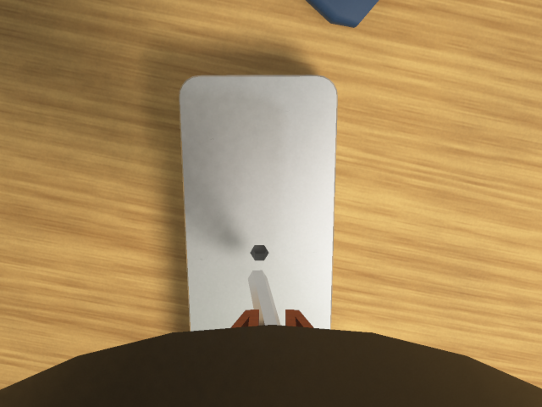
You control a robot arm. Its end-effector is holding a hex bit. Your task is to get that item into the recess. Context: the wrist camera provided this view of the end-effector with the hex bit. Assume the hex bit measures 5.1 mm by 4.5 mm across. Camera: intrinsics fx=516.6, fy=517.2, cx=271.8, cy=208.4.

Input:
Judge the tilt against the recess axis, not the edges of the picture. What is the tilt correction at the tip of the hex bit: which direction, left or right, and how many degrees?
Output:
Right, 7°
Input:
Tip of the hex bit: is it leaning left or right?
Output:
Left.
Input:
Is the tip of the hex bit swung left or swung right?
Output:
It's swung left.
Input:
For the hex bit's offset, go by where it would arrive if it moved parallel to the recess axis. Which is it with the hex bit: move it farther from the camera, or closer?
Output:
Move it closer to the camera, 2.4 mm.
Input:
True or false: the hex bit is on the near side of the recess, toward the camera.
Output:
False
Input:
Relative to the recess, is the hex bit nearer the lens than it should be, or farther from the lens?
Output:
Farther
